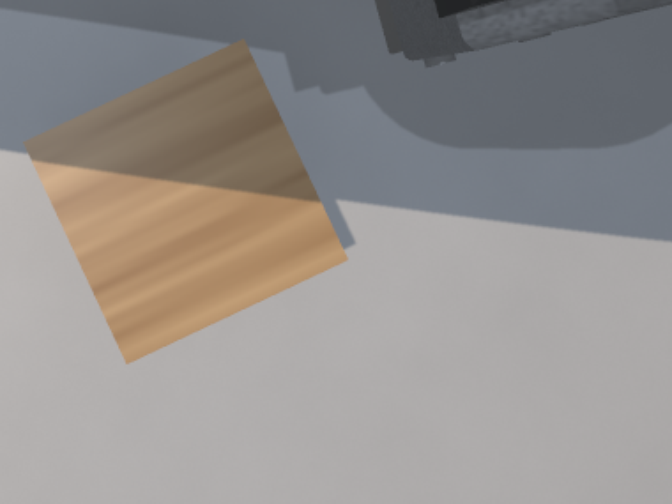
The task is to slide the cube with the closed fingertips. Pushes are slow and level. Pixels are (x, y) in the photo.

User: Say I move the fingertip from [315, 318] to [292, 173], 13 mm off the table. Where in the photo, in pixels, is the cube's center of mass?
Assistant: [176, 190]

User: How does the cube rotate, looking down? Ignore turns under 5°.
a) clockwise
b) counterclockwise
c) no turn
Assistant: b
